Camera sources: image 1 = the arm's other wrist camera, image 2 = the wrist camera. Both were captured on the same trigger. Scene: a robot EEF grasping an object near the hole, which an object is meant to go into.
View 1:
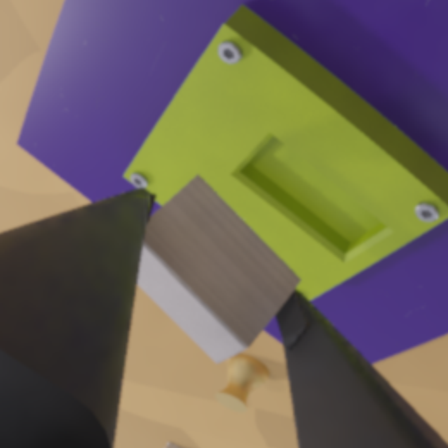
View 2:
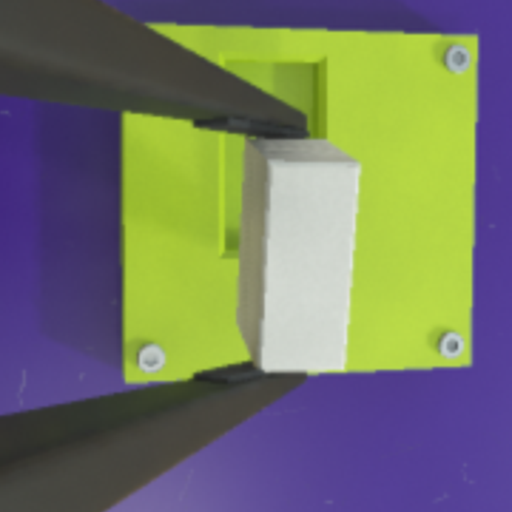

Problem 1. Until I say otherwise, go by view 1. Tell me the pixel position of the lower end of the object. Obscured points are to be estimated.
(236, 238)

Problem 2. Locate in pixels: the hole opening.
(310, 202)

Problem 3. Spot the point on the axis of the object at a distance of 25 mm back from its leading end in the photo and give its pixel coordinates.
(178, 300)

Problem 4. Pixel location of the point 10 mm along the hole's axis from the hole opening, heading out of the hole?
(297, 225)

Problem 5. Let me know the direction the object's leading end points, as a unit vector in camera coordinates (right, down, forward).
[0.57, -0.55, 0.62]

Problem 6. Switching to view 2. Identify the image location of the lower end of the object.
(279, 231)

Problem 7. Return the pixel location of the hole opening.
(273, 156)

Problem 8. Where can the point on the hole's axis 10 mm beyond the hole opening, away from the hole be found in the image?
(283, 156)

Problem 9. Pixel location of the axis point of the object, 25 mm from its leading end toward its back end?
(307, 269)

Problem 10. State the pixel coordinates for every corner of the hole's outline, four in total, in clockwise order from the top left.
(226, 58), (320, 61), (318, 250), (225, 251)

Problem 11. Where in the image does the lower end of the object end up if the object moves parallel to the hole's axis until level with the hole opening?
(248, 220)

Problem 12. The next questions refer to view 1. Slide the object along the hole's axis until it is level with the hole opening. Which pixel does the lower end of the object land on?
(281, 163)

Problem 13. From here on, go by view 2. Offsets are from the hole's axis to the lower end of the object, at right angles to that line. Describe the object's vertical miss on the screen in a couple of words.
Too far down

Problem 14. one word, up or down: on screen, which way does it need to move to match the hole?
up

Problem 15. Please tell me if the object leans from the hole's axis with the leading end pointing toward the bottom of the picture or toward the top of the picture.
Up

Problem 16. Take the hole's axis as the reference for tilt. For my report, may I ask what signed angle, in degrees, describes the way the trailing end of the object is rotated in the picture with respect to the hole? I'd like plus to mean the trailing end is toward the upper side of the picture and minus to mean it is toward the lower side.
-10°

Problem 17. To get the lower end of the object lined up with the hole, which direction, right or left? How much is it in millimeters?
Right, 5.6 mm

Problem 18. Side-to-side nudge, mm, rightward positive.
5.6 mm

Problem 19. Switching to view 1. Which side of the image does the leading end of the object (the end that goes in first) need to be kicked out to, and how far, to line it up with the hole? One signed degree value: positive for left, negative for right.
9°

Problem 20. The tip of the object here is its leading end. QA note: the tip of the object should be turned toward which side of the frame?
Left

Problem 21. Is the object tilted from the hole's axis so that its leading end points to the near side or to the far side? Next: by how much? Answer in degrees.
Far side, 4°

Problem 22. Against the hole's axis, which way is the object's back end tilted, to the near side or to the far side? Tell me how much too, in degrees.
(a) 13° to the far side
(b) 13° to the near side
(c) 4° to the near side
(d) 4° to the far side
c
